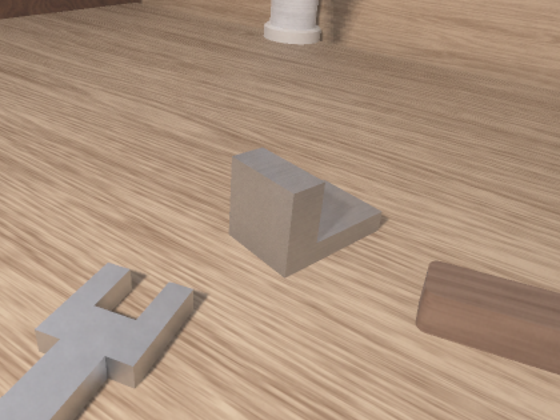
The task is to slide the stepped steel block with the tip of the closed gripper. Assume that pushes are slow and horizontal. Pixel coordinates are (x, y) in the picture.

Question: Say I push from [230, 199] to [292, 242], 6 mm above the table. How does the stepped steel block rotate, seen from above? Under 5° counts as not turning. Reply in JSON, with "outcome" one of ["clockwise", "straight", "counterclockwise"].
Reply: {"outcome": "counterclockwise"}
